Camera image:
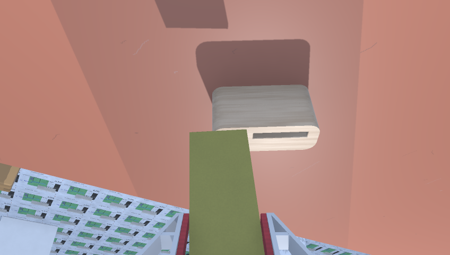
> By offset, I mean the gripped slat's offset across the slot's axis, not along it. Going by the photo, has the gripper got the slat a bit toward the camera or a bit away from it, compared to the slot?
A bit toward the camera, 14.8 mm.
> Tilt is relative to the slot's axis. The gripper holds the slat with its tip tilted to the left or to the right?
The tip is tilted to the left.
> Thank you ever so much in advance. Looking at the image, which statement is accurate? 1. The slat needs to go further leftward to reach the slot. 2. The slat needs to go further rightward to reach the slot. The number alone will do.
2
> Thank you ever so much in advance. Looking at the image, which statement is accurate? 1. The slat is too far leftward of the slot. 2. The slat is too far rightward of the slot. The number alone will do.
1
